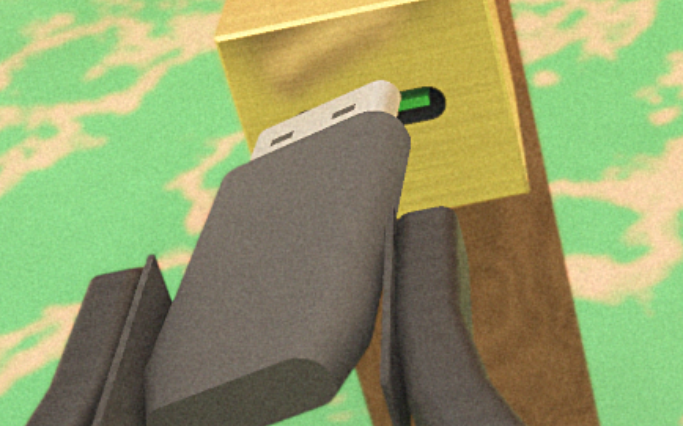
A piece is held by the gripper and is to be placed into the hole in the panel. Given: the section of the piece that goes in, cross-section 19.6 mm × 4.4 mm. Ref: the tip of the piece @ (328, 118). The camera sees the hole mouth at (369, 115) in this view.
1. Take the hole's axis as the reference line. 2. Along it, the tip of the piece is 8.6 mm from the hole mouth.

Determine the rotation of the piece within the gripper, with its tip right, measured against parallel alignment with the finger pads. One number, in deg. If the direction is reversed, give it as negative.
8

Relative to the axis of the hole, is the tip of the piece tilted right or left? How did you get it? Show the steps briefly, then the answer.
Tip at (328, 118)
30 mm back along its center line: (277, 287)
If it were straight, that would be at (310, 262)
The difference has a component of 30.8 px left
At about 10.09 px/mm, that's 30.8 / 10.09 = 3.1 mm
Its back end leans asin(3.1 / 30) = 6° that way, so its tip points right
Answer: right

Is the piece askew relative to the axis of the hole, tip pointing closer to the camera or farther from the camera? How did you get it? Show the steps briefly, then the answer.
Tip at (328, 118)
30 mm back along its center line: (277, 287)
If it were straight, that would be at (310, 262)
The difference has a component of 28.9 px farther from the camera
At about 8.35 px/mm, that's 28.9 / 8.35 = 3.5 mm
Its back end leans asin(3.5 / 30) = 7° that way, so its tip points closer to the camera
Answer: closer

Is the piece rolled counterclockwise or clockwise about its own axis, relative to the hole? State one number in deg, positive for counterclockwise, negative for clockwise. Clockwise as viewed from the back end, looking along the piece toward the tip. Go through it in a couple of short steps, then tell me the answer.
Across its tip, its midline runs from (319, 104) to (338, 131)
Matched to the hole, that would run from (324, 103) to (333, 133)
So it's rolled about 17° counterclockwise
Answer: 17

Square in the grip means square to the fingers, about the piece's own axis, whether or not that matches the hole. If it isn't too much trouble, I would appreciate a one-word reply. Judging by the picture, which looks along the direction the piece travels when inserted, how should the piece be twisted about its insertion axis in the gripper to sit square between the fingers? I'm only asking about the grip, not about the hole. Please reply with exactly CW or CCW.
CW

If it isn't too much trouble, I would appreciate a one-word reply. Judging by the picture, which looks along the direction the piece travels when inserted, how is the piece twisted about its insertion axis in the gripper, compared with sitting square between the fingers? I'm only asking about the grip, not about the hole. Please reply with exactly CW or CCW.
CCW

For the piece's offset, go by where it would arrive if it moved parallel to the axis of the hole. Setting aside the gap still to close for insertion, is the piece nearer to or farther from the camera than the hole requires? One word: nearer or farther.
nearer

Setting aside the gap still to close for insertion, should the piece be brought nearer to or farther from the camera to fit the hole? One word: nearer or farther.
farther

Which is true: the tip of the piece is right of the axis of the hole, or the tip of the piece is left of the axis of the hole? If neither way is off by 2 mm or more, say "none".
left

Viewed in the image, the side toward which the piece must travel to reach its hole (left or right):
Right

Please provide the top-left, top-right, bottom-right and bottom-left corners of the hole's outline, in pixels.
(288, 114), (440, 82), (449, 116), (298, 146)

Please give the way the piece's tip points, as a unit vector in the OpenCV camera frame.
[0.07, -0.48, 0.87]

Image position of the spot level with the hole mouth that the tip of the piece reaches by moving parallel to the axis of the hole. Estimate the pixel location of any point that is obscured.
(332, 86)
